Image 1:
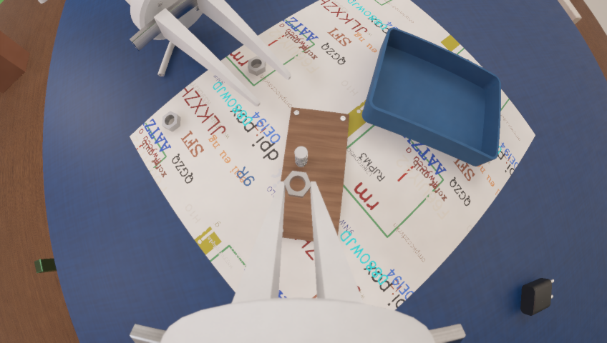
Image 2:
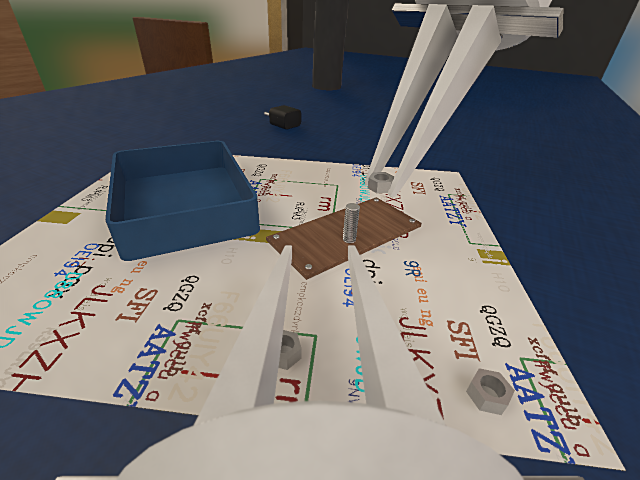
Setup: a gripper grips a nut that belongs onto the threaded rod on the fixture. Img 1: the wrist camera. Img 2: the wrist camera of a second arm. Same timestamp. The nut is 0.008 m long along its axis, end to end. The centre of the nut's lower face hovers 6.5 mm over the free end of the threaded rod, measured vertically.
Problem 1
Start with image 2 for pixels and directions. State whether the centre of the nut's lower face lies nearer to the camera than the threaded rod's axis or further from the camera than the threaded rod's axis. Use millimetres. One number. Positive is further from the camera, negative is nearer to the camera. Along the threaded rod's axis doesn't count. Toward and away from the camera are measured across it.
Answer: 19.2
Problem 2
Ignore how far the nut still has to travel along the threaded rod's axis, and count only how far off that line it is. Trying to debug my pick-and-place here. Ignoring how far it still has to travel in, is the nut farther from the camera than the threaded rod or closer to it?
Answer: Farther
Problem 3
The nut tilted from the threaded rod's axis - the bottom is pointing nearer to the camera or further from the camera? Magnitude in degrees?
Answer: 1.3° further
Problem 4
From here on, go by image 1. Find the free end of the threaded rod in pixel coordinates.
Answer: [301, 152]
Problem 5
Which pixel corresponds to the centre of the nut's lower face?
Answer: [297, 185]
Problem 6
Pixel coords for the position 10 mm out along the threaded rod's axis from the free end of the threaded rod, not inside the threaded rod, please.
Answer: [301, 148]
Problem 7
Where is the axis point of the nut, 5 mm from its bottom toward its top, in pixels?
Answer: [297, 184]
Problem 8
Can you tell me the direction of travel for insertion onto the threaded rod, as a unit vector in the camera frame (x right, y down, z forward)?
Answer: [0.01, 0.18, 0.98]
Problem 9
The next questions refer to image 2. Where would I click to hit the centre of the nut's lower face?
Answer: [380, 188]
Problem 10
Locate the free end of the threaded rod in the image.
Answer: [352, 206]
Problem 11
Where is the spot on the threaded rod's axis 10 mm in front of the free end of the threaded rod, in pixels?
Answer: [354, 193]
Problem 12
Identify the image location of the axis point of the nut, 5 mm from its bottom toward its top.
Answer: [381, 181]
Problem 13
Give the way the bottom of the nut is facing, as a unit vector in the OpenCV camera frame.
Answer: [0.00, 0.80, 0.59]
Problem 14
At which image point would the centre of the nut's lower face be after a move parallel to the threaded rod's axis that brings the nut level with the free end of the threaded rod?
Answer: [379, 196]
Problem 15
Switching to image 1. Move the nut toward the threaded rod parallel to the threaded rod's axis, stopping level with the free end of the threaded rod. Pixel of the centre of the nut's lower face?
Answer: [297, 187]
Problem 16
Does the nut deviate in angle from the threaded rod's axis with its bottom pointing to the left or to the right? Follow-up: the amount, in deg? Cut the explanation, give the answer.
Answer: 0.7° left
